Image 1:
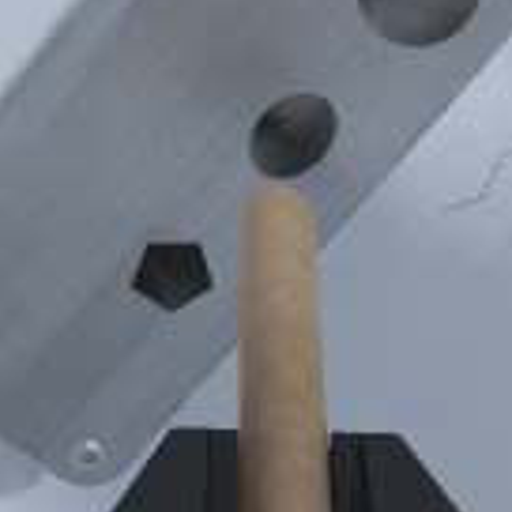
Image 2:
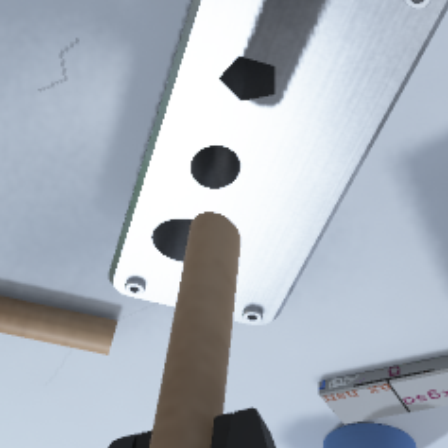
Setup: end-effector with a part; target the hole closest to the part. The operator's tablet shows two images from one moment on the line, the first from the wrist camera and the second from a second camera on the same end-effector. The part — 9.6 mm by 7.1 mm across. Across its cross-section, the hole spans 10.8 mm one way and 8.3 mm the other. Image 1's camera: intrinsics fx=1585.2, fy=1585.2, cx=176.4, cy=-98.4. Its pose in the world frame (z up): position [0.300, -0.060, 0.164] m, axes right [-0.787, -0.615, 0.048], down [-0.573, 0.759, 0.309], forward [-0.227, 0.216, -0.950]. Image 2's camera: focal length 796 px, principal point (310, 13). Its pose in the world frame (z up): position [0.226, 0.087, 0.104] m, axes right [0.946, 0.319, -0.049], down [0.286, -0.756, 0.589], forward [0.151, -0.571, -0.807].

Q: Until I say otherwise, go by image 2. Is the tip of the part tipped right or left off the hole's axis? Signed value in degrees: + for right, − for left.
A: -1
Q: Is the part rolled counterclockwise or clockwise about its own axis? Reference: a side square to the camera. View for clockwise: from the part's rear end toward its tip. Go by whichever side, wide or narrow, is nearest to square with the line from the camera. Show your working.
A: Across its tip, its midline runs from (193, 241) to (237, 229)
Square to the camera, that would run from (191, 232) to (239, 238)
So it's rolled about 29° counterclockwise
So: Counterclockwise
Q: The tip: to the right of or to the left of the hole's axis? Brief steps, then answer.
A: Tip at (215, 235), hole at (215, 167)
Gap along the axis ≈ 15.8 mm
Pushed straight in, it lands at (229, 156)
Its miss has a component of 12.2 px right
Scale that way ≈ 6.12 px/mm
Offset = 12.2 / 6.12 = 2.0 mm
So: Right
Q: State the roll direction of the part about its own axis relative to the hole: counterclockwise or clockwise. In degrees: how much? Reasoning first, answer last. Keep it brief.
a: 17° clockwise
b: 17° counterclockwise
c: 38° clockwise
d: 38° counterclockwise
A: Across its tip, its midline runs from (193, 241) to (237, 229)
Matched to the hole, that would run from (192, 230) to (238, 241)
So it's rolled about 38° counterclockwise
So: d
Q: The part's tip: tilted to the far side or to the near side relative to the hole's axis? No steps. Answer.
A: Far side
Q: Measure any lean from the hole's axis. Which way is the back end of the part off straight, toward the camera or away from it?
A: Toward the camera, by 8°.
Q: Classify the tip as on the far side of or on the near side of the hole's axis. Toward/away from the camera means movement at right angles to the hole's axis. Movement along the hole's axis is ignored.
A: Near side
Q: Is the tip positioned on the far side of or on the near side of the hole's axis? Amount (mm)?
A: 3.2 mm to the near side
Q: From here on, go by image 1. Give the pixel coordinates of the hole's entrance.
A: (292, 136)
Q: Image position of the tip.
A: (277, 227)
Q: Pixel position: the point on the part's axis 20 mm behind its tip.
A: (281, 370)
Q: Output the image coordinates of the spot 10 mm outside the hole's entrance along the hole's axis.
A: (304, 181)
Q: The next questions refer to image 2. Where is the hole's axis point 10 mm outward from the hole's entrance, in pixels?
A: (205, 215)
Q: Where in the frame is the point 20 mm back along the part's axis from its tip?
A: (199, 351)
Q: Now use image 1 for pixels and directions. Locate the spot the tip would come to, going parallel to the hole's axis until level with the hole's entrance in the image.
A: (260, 151)
